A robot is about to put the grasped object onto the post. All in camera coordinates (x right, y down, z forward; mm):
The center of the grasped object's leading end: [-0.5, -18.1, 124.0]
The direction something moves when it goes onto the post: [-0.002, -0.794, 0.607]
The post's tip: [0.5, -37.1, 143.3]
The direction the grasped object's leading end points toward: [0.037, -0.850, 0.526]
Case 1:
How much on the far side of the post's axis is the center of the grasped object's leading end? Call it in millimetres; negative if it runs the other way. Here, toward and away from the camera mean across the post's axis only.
-3.9

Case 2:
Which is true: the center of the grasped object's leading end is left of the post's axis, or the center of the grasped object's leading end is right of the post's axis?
left

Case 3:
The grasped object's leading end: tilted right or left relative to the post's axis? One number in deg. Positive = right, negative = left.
2

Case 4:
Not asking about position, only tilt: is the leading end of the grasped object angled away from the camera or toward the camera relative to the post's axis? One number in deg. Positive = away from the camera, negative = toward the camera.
-6
